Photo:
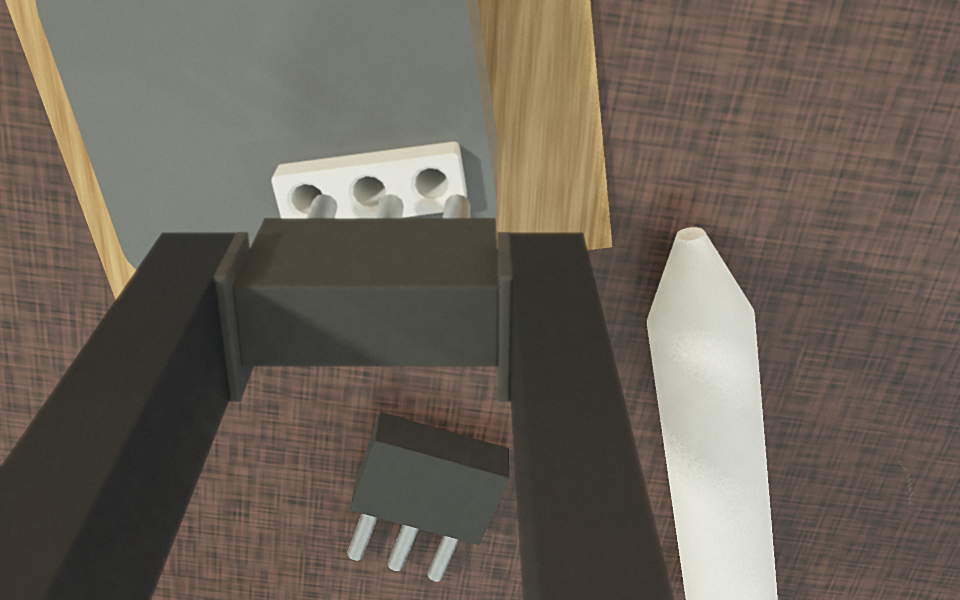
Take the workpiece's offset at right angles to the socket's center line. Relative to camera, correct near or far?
Far

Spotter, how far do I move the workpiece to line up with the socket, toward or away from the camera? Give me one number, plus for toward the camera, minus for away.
-2.5 mm

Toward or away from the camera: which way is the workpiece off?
Toward the camera

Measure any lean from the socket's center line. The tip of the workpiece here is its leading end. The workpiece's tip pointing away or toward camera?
away

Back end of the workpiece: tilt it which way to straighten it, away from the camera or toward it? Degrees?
Away from the camera, 3°

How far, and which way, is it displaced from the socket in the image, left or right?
4.5 mm right

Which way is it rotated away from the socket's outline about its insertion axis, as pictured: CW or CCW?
CW
